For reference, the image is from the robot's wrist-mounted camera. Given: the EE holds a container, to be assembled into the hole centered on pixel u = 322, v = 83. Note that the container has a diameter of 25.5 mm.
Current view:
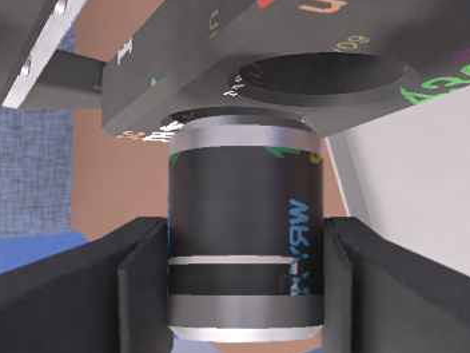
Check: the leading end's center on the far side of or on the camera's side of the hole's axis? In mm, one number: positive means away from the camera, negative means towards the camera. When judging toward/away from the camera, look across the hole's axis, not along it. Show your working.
Leading end at (246, 129), hole at (322, 83)
Gap along the axis ≈ 9.9 mm
Pushed straight in, it lands at (246, 72)
Its miss has a component of 11.6 px towards the camera
Scale that way ≈ 1.68 px/mm
Offset = 11.6 / 1.68 = 6.9 mm
Answer: -6.9
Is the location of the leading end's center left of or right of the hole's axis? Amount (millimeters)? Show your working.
Leading end at (246, 129), hole at (322, 83)
Gap along the axis ≈ 9.9 mm
Pushed straight in, it lands at (246, 72)
Its miss has a component of 76.0 px left
Scale that way ≈ 5.78 px/mm
Offset = 76.0 / 5.78 = 13.1 mm
Answer: 13.1 mm left
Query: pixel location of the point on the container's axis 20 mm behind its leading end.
(245, 249)
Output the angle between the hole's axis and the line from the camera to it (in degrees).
74
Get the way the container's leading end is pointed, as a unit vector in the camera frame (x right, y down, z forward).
[0.00, -0.99, 0.10]
